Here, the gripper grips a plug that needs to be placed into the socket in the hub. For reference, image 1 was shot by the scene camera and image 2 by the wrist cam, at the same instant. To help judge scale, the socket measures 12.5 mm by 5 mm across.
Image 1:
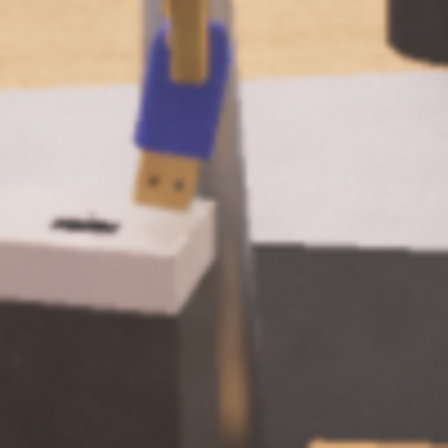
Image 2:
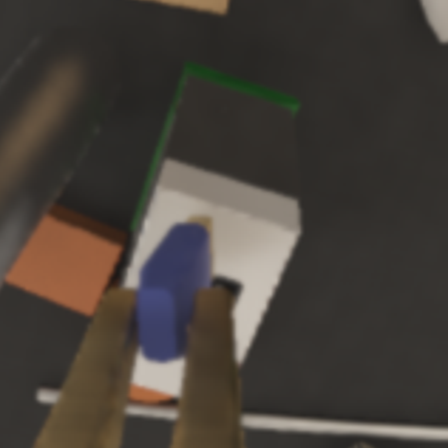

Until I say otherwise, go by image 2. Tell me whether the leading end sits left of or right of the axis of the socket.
left
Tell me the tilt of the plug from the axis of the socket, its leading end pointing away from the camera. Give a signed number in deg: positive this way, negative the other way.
+12
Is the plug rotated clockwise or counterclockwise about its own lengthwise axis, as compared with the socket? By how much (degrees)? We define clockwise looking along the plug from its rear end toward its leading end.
counterclockwise, 21°
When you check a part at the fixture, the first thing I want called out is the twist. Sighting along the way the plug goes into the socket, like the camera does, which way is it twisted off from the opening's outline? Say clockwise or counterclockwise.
counterclockwise
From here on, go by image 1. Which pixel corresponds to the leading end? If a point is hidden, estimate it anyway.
(159,206)
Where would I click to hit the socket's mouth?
(84,226)
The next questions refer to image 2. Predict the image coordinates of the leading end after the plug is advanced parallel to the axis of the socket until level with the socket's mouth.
(202,239)
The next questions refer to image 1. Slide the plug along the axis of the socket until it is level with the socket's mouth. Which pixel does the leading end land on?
(160,217)
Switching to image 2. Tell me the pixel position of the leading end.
(201,246)
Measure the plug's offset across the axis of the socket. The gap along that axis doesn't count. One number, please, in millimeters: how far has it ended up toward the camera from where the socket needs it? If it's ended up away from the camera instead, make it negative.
+15.1 mm
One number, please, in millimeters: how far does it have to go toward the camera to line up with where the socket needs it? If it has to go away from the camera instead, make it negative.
-15.1 mm
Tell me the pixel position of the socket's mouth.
(216,306)
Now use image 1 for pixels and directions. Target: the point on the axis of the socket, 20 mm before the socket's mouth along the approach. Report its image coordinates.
(81,134)
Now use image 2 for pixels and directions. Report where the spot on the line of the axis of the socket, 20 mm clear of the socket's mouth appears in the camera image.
(211,368)
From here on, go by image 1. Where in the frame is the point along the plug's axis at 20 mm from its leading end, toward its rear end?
(178,113)
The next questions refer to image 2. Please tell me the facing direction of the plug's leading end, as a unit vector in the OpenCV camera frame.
[0.09, -0.19, 0.98]
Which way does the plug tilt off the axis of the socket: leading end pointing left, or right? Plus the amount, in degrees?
right, 7°
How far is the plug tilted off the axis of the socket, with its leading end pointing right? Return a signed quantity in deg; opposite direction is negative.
+7
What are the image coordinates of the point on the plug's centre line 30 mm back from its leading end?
(169,303)
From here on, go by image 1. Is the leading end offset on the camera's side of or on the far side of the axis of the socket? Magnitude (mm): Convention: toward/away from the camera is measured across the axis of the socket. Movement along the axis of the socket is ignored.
far side, 2.9 mm
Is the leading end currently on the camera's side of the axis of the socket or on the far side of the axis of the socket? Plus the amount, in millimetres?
far side, 2.9 mm
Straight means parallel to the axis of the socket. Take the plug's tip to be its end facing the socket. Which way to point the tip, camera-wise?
Away from the camera.
